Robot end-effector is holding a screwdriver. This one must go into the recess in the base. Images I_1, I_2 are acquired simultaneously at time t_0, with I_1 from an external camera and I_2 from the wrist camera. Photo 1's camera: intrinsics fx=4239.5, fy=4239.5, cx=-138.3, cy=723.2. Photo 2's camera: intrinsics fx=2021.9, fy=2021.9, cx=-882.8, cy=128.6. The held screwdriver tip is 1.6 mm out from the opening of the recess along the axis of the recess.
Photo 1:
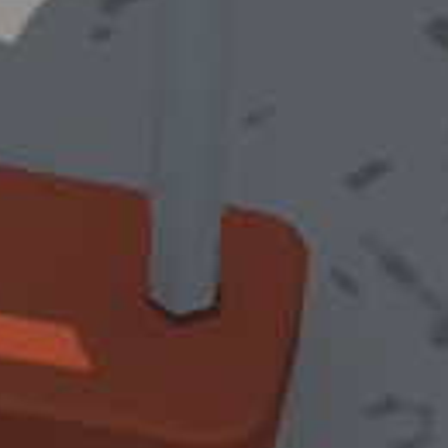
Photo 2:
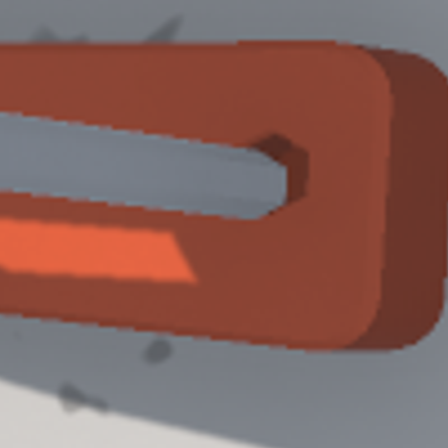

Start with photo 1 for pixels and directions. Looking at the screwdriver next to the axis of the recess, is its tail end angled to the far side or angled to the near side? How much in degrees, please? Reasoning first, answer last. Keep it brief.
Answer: Tip at (183, 292)
20 mm back along its center line: (189, 116)
If it were straight, that would be at (196, 123)
The difference has a component of 7.2 px to the far side
At about 9.17 px/mm, that's 7.2 / 9.17 = 0.8 mm
Its tail end leans asin(0.8 / 20) = 2° that way, so its tip points to the near side
So: Far side, 2 degrees

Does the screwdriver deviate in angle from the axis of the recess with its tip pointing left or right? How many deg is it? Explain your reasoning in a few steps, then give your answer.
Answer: Tip at (183, 292)
20 mm back along its center line: (189, 116)
If it were straight, that would be at (196, 123)
The difference has a component of 7.2 px left
At about 12.65 px/mm, that's 7.2 / 12.65 = 0.6 mm
Its tail end leans asin(0.6 / 20) = 2° that way, so its tip points right
So: Right, 2 degrees

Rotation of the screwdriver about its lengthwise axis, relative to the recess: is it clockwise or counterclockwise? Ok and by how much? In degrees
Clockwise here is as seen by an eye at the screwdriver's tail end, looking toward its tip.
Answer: Counterclockwise, 2 degrees
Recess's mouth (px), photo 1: (185, 293)
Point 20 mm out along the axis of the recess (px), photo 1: (198, 126)
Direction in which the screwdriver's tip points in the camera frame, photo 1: [0.03, 0.62, 0.79]
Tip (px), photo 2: (258, 185)
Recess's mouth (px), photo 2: (269, 172)
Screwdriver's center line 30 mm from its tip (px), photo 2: (37, 156)
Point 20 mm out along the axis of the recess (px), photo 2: (135, 161)
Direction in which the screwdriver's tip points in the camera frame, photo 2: [0.86, 0.09, 0.50]
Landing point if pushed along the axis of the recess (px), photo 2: (268, 186)
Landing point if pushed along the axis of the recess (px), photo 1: (182, 304)

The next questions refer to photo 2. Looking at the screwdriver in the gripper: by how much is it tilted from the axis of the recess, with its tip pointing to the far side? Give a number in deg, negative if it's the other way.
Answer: -2

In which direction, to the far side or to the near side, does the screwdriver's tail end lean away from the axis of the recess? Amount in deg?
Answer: Far side, 2 degrees
